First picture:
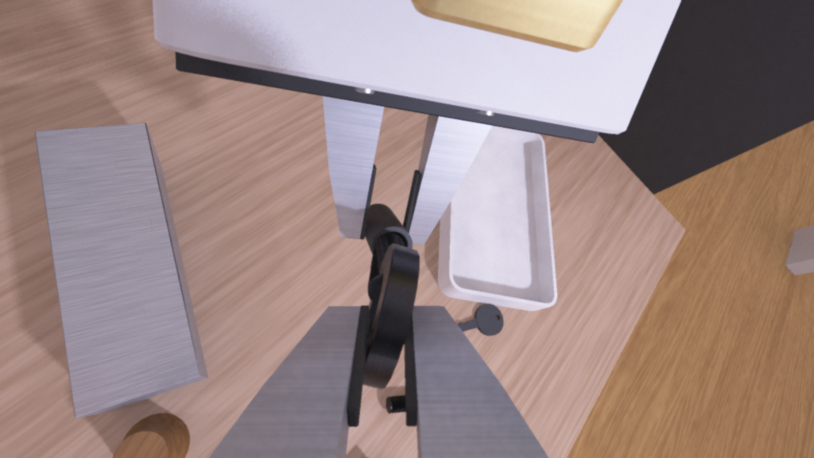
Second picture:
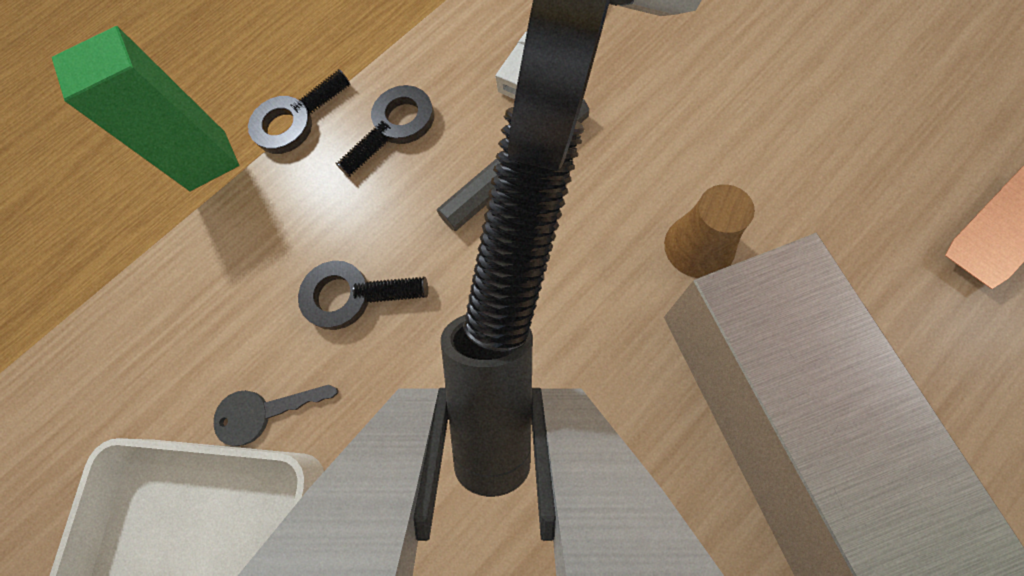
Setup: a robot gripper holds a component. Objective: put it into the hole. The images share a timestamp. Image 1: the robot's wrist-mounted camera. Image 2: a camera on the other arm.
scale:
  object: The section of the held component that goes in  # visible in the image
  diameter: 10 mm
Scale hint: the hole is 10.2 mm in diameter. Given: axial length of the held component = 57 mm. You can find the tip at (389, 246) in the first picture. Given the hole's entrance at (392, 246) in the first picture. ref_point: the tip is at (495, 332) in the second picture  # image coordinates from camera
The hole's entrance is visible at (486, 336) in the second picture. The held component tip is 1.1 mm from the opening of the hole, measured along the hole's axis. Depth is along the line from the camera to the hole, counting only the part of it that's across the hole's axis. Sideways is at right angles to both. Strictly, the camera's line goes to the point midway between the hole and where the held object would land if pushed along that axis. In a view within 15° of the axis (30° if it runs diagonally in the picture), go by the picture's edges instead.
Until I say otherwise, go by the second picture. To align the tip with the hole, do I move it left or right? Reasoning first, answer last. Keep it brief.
Tip at (495, 332), hole at (486, 336)
Gap along the axis ≈ 1.1 mm
Pushed straight in, it lands at (495, 338)
Its miss has a component of 8.7 px right
Scale that way ≈ 6.61 px/mm
Offset = 8.7 / 6.61 = 1.3 mm
Answer: Left
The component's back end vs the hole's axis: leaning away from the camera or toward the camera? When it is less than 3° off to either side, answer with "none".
none
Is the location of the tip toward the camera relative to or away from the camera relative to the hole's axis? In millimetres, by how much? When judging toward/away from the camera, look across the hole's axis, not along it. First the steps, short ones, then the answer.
The second picture: tip at (495, 332), hole at (486, 336)
The first picture: tip at (389, 246), hole at (392, 246)
Let g be the gap along the axis, d the offset away from the second picture's camera, and s the offset to the right in the second picture
s ≈ 1.3 mm
In the second picture it looks 0.6 mm out along the axis: 0.8 g + 0.61 d - 0.01 s = 0.6
In the first picture it looks -0.8 mm across the axis (right is positive): -0.56 d - 0.83 s = -0.8
Solving: g = 1.1 mm, d = -0.5 mm
Answer: Toward, 0.5 mm
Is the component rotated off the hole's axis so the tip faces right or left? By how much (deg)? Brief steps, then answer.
Tip at (495, 332)
30 mm back along its center line: (542, 131)
If it were straight, that would be at (488, 127)
The difference has a component of 54.1 px right
At about 8.41 px/mm, that's 54.1 / 8.41 = 6.4 mm
Its back end leans asin(6.4 / 30) = 12° that way, so its tip points left
Answer: Left, 12°
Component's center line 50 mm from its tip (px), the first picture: (384, 333)
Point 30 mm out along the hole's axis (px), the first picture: (415, 288)
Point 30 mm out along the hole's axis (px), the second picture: (477, 136)
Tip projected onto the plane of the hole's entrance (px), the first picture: (388, 245)
